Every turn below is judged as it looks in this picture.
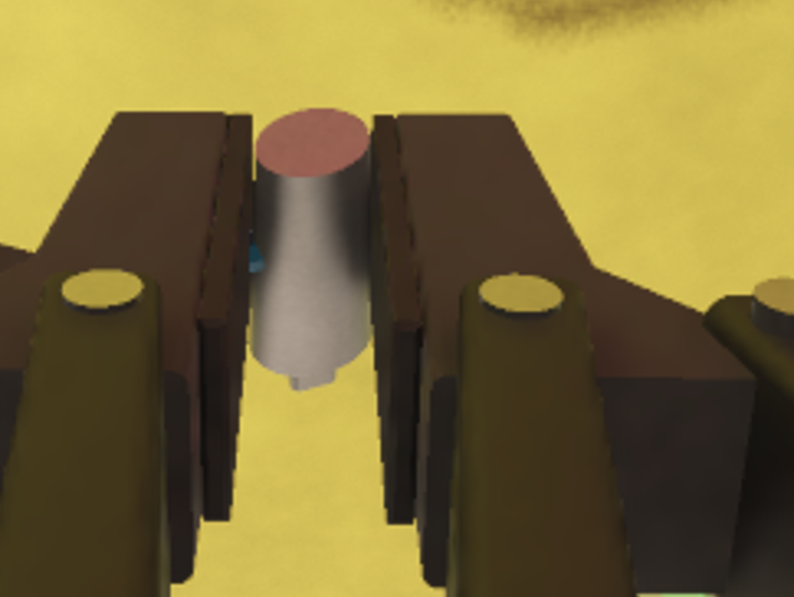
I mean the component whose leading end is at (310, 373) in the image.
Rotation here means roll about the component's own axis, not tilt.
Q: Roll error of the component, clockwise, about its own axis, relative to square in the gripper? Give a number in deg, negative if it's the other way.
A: -17

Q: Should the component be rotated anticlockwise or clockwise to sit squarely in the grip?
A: clockwise
